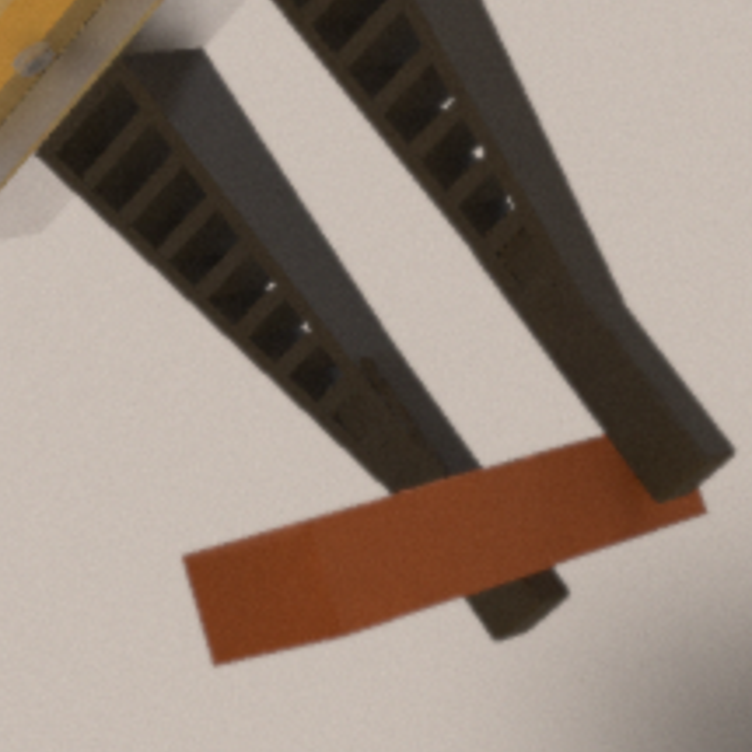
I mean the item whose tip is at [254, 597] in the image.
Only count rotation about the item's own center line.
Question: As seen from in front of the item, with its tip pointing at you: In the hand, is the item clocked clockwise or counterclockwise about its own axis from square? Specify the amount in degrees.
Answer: 22° clockwise
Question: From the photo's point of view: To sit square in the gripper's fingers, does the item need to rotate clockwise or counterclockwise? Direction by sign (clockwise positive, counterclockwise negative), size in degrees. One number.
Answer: -22
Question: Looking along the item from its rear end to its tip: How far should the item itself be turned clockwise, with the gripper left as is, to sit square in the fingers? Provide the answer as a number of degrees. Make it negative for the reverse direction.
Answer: +22
